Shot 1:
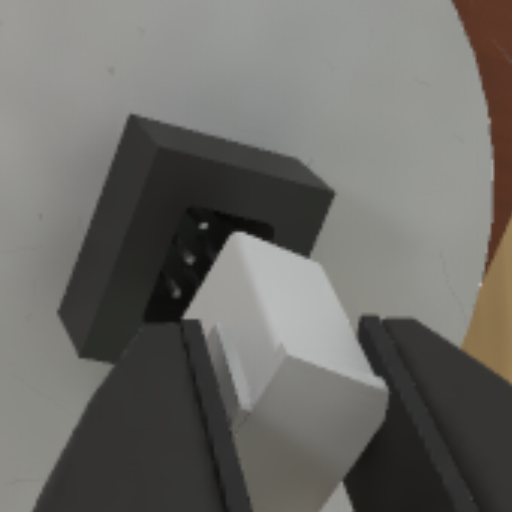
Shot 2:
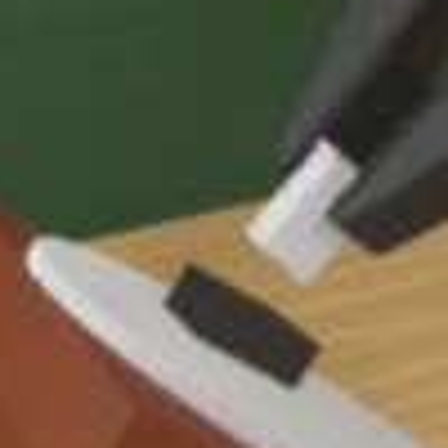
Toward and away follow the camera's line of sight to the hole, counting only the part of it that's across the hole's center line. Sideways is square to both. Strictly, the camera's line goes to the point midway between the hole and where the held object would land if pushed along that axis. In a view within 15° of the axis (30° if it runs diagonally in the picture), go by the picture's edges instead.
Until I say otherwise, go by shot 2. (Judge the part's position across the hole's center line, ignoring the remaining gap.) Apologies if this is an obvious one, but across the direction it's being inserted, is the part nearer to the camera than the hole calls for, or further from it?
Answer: nearer

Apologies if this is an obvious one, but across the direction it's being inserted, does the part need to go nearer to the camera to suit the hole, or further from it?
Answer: further

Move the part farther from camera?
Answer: Yes

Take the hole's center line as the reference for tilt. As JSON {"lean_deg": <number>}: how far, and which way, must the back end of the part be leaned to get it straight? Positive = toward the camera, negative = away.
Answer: {"lean_deg": -5.0}

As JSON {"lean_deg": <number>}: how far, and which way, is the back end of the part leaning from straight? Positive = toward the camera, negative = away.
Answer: {"lean_deg": 5.0}

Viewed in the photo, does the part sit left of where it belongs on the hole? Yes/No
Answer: Yes

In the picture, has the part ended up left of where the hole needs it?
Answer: Yes

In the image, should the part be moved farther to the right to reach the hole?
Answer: Yes

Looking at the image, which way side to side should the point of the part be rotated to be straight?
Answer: Right
